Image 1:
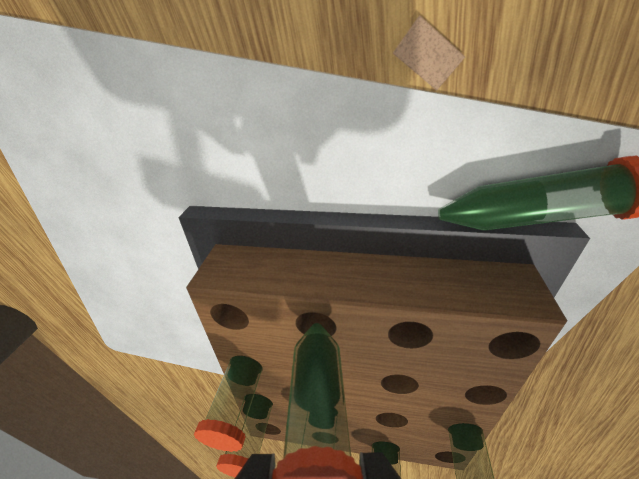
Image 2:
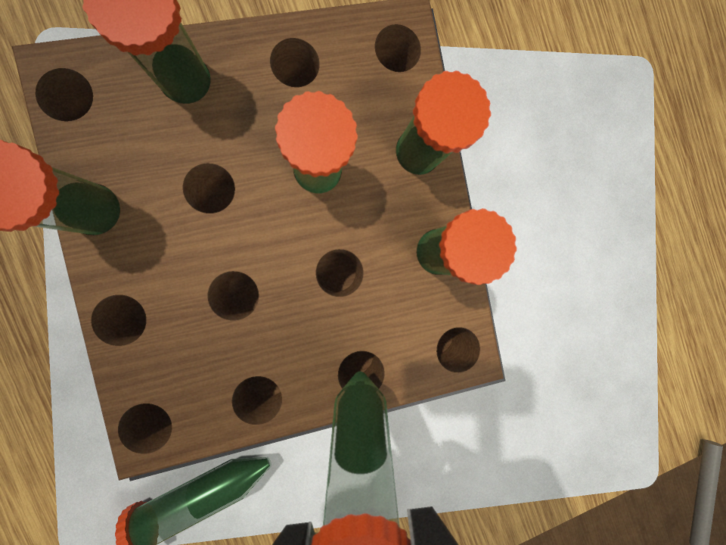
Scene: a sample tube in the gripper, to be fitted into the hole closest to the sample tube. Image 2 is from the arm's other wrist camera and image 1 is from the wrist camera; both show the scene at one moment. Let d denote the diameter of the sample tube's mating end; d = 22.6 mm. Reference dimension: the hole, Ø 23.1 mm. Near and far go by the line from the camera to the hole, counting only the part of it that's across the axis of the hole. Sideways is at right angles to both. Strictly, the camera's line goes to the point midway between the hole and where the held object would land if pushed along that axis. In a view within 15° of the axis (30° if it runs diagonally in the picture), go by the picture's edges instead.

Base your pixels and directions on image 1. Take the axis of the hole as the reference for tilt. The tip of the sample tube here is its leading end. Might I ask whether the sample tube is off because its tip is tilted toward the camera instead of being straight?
No
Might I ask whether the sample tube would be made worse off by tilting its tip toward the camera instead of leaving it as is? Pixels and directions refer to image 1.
No
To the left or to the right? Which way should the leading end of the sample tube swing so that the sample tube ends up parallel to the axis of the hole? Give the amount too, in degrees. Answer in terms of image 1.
7 degrees right
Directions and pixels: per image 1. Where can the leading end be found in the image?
(316, 327)
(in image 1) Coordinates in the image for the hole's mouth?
(315, 326)
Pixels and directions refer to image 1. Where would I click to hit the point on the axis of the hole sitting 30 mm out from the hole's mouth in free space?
(305, 377)
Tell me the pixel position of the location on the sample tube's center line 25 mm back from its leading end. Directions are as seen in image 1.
(316, 359)
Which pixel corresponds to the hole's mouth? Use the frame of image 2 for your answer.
(361, 374)
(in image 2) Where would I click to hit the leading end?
(360, 376)
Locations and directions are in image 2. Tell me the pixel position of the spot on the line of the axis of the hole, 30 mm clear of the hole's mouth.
(370, 397)
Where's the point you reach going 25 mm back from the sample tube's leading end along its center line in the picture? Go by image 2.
(360, 413)
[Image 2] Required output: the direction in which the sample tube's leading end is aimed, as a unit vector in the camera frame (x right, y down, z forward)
[-0.01, -0.34, 0.94]
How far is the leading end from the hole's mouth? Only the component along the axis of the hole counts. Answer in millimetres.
1.1 mm
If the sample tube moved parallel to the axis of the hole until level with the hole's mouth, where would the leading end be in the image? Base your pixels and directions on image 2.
(360, 375)
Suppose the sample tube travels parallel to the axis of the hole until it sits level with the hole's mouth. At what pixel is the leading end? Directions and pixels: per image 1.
(317, 325)
